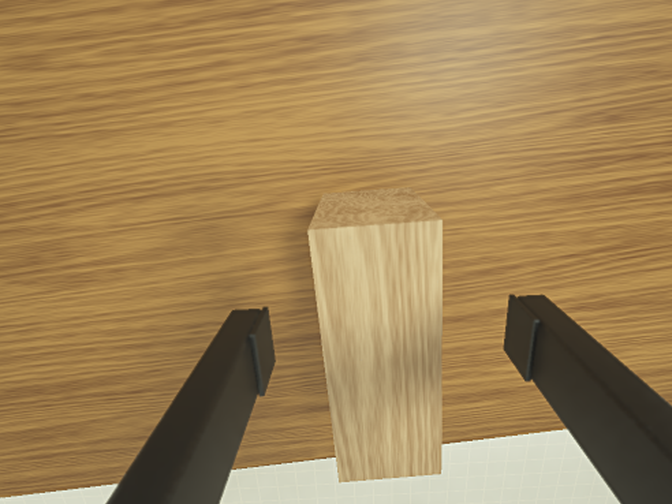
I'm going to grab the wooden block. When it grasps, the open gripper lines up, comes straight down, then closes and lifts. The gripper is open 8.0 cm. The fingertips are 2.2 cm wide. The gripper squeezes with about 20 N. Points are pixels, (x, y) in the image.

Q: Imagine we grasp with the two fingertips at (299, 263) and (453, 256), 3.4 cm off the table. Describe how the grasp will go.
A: It's held firmly, and lifts cleanly.
